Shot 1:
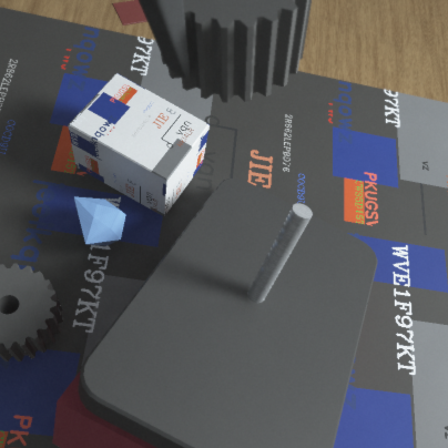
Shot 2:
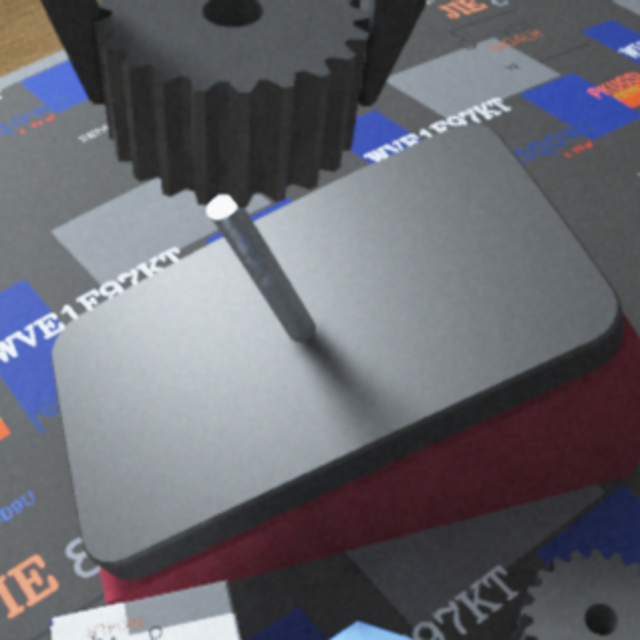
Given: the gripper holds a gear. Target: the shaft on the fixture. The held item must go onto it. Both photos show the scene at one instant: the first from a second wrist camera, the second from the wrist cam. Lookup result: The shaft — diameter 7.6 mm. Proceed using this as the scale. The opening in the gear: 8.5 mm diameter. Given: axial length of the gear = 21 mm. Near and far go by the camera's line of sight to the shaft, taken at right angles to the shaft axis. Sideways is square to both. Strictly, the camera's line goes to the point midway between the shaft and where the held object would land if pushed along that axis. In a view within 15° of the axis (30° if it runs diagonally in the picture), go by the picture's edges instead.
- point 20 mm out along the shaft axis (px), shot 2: [181, 142]
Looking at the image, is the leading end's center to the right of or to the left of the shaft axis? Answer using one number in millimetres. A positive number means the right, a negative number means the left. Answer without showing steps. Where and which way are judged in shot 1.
-39.1
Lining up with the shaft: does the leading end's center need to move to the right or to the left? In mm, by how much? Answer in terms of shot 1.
right, 39.1 mm
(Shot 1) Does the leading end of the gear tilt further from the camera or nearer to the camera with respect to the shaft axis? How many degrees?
further, 22 deg
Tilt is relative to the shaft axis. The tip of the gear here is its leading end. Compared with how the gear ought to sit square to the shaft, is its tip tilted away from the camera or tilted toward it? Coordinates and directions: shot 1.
Away from the camera
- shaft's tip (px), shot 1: [302, 210]
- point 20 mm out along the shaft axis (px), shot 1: [327, 164]
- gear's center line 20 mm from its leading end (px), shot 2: [232, 18]
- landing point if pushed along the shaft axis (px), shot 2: [328, 290]
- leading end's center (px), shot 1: [231, 47]
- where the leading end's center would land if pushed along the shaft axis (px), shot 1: [191, 178]
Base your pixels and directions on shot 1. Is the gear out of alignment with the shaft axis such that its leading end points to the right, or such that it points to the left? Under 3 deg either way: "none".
right
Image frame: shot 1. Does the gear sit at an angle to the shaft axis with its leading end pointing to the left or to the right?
right
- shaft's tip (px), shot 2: [223, 205]
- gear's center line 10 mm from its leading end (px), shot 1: [231, 13]
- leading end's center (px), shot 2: [231, 121]
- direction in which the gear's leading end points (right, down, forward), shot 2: [-0.02, 0.39, 0.92]
